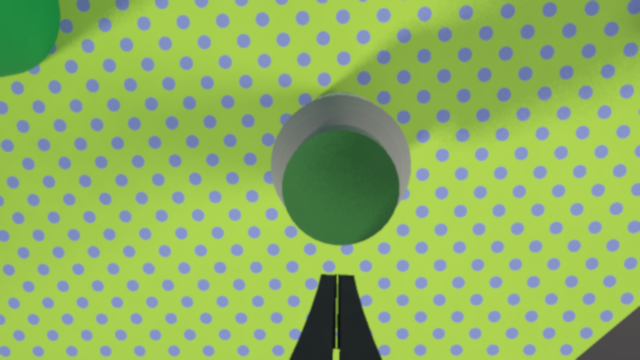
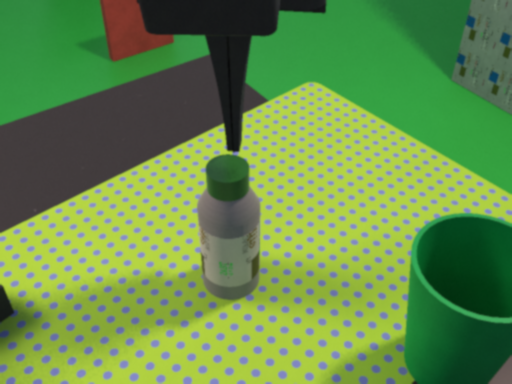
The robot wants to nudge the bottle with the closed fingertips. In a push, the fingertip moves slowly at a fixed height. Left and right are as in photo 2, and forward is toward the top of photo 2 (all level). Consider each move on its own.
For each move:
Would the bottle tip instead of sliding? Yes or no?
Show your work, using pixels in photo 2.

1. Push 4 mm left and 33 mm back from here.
Center of mass: [229, 233]
Path: [234, 147] to [227, 179]
The push is 100 mm up, and the edge of the base is 21 mm past the center of mass.
Tipping takes table friction over about 0.2, and most tables have more.
Answer: Yes

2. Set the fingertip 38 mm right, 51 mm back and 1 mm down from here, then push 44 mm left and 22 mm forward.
Center of mass: [229, 233]
Path: [293, 199] to [223, 175]
The push is 100 mm up, and the edge of the base is 21 mm past the center of mass.
Tipping takes table friction over about 0.2, and most tables have more.
Answer: Yes
